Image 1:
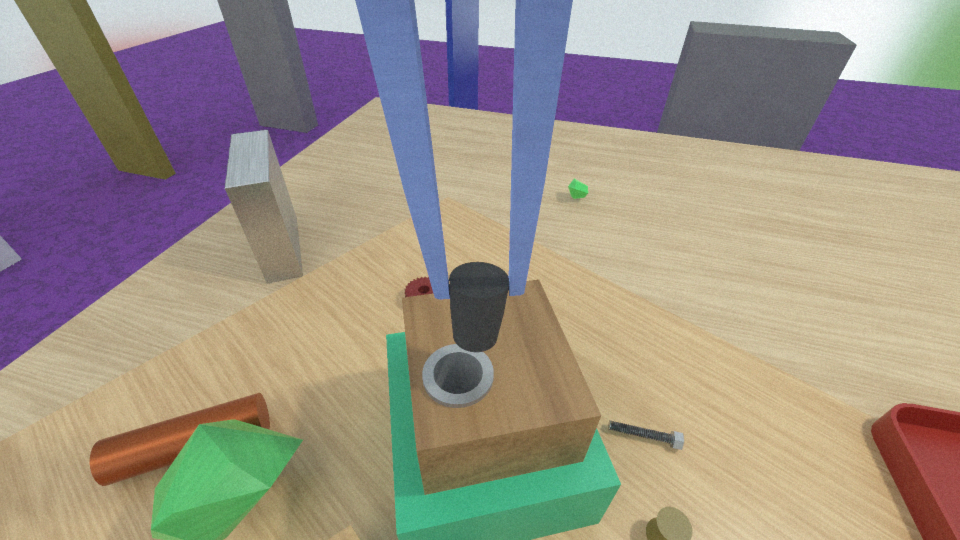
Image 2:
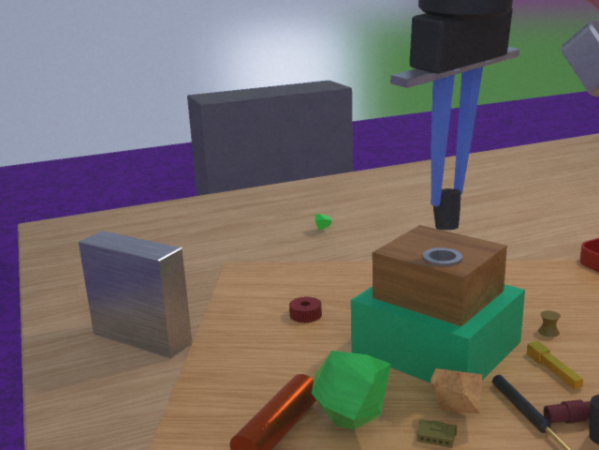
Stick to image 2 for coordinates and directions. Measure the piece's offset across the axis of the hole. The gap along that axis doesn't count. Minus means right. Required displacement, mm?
2.7 mm
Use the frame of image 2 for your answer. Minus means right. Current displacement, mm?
-2.7 mm
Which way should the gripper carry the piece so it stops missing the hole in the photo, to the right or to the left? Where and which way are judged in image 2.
It should carry it to the left.
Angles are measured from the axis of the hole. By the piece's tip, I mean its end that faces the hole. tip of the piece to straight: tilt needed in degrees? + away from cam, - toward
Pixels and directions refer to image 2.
+6°
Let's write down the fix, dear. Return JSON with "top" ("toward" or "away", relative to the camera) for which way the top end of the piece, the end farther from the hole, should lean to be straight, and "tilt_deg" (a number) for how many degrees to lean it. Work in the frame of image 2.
{"top": "toward", "tilt_deg": 6}
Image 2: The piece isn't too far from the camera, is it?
Yes, it is.
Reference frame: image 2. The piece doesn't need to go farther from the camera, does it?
No, it doesn't.
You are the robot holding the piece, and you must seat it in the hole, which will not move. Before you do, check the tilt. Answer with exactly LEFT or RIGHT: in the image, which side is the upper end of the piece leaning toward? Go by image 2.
LEFT
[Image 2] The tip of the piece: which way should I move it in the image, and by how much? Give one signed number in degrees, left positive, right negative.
3°
